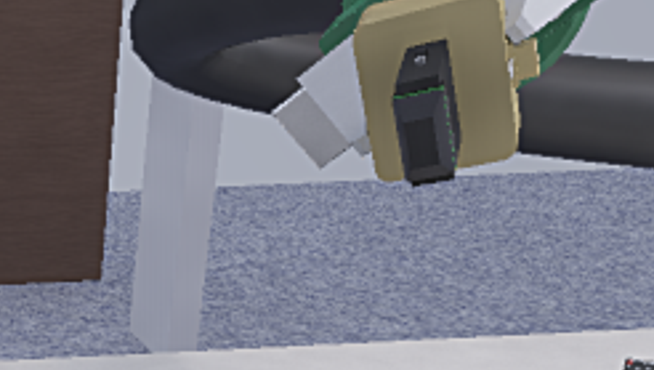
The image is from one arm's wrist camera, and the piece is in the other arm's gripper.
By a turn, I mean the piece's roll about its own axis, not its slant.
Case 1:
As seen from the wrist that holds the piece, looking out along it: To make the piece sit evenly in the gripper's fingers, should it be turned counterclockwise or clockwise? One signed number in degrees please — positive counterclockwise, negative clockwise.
-27
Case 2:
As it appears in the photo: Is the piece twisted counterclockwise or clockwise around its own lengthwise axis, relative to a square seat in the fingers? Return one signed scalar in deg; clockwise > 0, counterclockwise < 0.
+27
